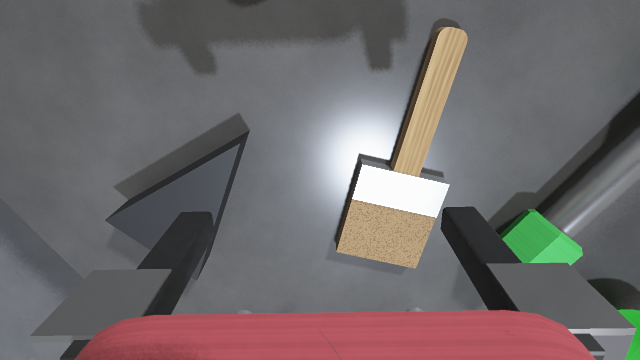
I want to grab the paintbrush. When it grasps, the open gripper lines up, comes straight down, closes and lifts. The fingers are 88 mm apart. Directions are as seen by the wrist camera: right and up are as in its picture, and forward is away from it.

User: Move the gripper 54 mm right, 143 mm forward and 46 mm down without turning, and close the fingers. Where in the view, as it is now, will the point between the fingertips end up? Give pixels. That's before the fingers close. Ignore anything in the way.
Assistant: (394, 259)

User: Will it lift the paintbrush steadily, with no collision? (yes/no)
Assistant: no

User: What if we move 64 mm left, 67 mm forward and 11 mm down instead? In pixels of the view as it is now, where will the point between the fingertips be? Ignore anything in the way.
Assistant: (211, 226)

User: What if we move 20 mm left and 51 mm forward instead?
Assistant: (286, 209)
